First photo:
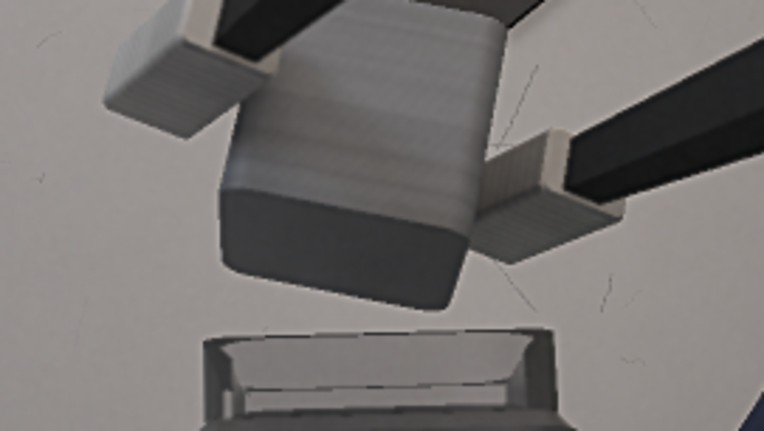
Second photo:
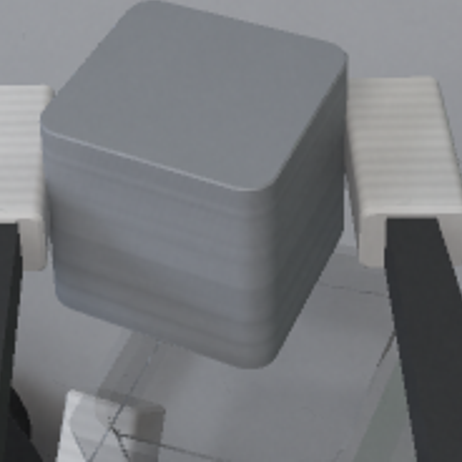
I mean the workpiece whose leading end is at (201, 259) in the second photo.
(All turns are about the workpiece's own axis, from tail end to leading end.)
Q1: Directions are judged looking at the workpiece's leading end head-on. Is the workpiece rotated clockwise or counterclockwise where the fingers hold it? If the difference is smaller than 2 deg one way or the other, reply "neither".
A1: counterclockwise
